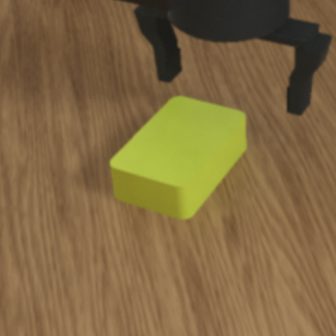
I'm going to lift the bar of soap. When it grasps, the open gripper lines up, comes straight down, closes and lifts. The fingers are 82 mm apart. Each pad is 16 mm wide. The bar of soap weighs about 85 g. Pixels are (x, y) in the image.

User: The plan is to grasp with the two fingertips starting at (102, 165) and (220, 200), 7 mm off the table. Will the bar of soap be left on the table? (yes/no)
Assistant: no
